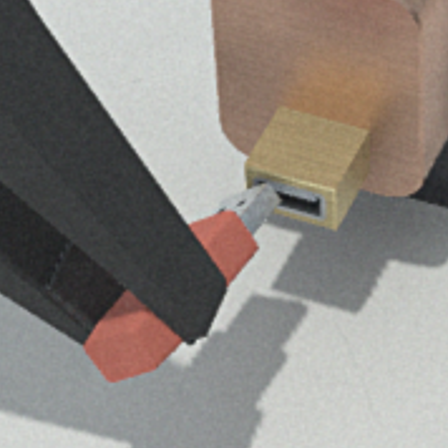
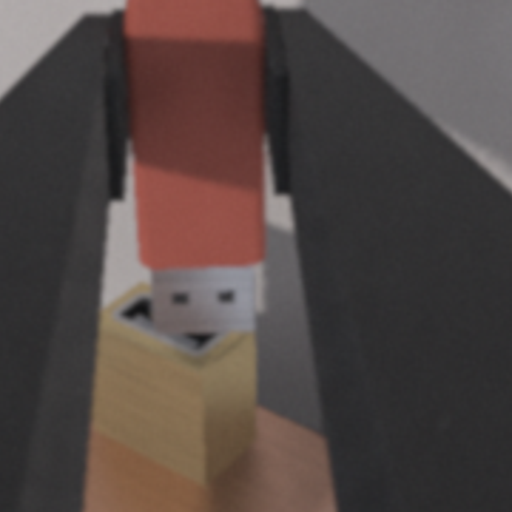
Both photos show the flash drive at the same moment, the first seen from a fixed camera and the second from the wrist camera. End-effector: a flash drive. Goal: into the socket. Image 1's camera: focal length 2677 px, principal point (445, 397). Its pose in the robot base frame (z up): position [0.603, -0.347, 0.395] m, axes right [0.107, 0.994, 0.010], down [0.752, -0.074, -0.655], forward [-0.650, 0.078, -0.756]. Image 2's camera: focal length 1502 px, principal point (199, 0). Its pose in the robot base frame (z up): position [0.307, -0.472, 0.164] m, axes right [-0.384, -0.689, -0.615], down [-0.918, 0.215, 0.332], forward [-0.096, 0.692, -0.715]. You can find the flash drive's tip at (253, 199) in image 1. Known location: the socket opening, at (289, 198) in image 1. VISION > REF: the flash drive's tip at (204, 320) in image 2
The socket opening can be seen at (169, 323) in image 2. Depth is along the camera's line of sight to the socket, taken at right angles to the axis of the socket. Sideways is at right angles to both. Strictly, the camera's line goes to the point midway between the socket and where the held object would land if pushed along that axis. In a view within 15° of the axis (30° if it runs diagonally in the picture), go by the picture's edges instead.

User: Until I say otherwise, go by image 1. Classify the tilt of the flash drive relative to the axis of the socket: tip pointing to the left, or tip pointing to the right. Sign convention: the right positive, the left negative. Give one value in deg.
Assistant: +6.5
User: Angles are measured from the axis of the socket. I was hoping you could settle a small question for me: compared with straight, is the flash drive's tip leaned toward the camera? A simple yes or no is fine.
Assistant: No
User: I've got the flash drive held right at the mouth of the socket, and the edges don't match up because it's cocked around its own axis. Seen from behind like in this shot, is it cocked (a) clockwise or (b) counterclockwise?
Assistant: b
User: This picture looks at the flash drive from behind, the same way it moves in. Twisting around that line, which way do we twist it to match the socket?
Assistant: Clockwise.
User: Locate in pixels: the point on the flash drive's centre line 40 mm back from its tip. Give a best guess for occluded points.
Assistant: (143, 329)
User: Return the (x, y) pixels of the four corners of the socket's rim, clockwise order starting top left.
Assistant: (257, 179), (320, 197), (321, 217), (258, 199)
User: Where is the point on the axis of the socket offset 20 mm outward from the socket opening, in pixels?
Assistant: (245, 272)
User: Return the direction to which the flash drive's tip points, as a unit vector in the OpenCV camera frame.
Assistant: [0.43, -0.61, 0.67]
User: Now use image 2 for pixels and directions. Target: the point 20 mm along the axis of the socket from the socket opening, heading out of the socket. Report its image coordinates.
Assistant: (163, 180)
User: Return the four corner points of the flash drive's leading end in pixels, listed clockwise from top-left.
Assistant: (154, 309), (254, 306), (256, 332), (153, 336)
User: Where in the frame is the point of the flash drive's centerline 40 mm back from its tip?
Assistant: (194, 35)
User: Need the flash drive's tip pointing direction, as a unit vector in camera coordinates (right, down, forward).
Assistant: [0.03, 0.86, 0.51]
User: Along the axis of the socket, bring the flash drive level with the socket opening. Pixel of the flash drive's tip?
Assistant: (205, 342)
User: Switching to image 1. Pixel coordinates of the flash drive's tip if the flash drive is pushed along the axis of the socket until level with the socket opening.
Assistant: (259, 188)
